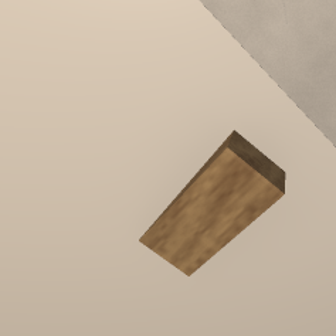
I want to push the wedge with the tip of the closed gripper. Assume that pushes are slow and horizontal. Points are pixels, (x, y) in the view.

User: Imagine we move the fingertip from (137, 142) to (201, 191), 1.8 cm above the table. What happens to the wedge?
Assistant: It slides along with almost no turn.
